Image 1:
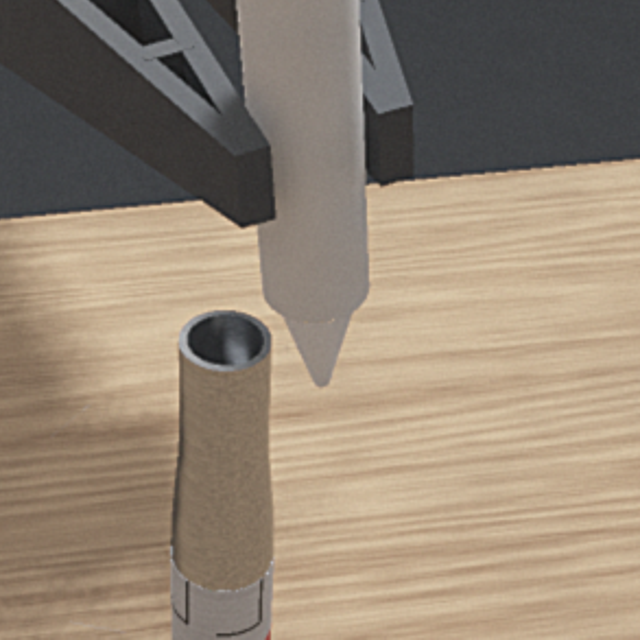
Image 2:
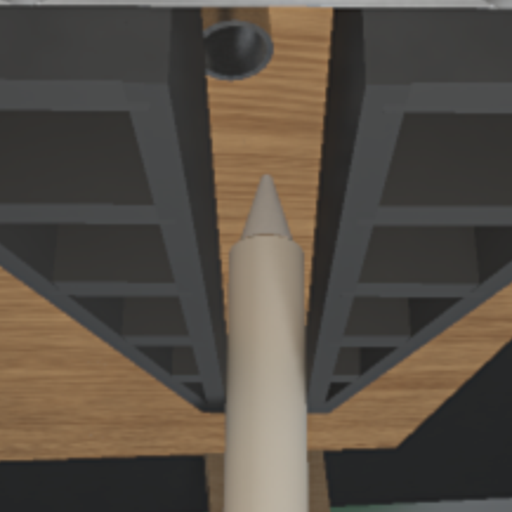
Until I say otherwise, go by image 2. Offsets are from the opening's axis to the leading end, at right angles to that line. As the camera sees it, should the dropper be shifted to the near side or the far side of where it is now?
the near side
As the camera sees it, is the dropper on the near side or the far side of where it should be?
the far side
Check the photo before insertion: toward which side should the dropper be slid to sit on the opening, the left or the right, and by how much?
The left, 3.9 mm
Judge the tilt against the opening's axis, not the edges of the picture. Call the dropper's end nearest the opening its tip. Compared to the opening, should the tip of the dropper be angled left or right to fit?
Left.
